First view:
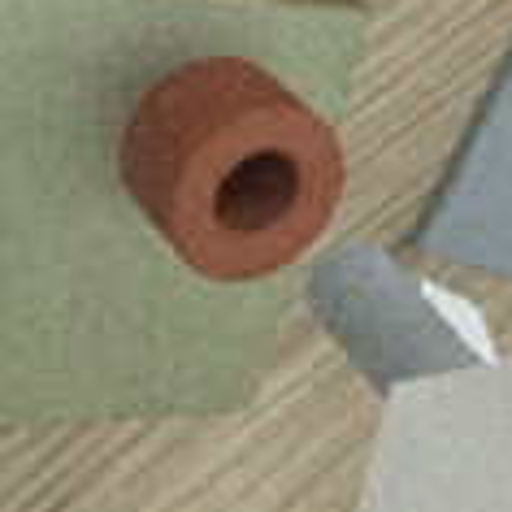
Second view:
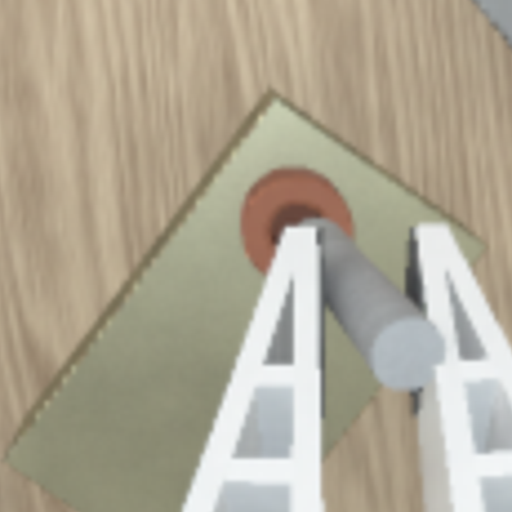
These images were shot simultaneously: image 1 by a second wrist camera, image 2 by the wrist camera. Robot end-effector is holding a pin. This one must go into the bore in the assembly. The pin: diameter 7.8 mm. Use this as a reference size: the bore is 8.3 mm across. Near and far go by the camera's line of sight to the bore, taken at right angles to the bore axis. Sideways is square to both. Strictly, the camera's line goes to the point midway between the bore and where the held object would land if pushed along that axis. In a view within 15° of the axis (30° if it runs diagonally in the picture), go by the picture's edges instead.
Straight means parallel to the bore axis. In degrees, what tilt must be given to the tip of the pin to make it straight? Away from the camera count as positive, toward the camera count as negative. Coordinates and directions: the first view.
+5°

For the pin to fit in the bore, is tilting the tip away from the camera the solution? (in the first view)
Yes

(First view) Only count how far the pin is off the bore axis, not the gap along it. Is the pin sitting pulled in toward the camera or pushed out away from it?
Pushed out away from the camera, 2.0 mm.
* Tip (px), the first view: (345, 277)
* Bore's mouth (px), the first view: (262, 197)
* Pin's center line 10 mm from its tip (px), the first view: (409, 353)
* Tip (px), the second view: (317, 243)
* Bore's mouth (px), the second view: (298, 231)
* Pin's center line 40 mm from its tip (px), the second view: (390, 332)
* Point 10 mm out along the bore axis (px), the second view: (302, 246)
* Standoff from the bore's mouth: 12.2 mm
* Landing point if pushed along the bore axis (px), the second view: (310, 226)
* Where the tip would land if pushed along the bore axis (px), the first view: (275, 208)

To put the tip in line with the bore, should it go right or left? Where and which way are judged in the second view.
Left

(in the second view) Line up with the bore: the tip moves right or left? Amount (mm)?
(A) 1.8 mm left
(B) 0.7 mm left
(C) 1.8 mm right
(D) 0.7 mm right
A
